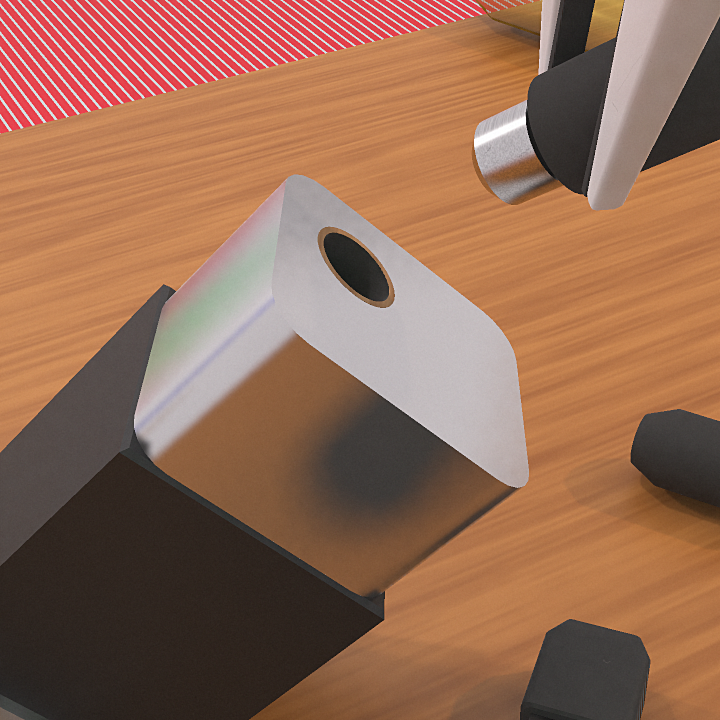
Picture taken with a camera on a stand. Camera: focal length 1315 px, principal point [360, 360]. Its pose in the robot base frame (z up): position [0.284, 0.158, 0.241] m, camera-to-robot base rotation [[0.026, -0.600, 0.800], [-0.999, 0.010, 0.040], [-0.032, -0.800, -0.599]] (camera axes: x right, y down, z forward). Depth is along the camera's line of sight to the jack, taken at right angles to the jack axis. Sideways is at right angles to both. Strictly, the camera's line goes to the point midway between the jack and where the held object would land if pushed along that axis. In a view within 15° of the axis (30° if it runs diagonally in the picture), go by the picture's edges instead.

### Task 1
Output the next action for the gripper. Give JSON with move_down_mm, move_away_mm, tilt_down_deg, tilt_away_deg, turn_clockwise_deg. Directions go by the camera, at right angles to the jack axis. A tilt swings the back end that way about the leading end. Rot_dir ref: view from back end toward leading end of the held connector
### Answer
{"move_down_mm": -3.0, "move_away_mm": -3.4, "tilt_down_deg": -16, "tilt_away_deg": 13, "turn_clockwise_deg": 0}
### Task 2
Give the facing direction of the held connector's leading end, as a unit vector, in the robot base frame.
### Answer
[0.31, 0.77, -0.56]
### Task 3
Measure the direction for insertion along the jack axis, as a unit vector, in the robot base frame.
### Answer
[0.00, 0.69, -0.73]
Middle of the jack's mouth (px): [356, 266]
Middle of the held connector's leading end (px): [490, 167]
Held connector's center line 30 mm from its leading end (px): [657, 92]
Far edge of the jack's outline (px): [370, 254]
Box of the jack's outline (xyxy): [323, 232, 388, 301]
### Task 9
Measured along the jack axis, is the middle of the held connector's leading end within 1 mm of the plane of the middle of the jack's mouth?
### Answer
No
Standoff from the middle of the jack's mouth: 27.6 mm
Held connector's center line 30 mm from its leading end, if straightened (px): [634, 34]
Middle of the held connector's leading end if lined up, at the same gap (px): [473, 157]
